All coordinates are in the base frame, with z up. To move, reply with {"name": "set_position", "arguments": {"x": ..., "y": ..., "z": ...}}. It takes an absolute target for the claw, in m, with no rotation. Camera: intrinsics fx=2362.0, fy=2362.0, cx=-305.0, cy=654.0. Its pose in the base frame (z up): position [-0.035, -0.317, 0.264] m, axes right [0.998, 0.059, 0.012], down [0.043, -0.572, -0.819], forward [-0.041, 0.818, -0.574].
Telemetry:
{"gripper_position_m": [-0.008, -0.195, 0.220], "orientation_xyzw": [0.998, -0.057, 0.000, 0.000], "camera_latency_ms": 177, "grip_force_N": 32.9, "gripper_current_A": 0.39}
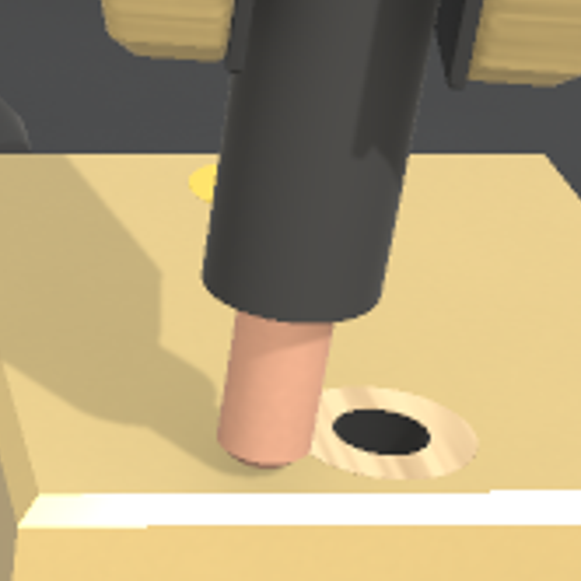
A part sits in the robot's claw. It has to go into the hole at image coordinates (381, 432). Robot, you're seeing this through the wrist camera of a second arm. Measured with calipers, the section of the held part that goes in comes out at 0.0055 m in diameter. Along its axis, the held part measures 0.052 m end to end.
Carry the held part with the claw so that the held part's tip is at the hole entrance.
{"name": "set_position", "arguments": {"x": 0.000, "y": -0.190, "z": 0.219}}
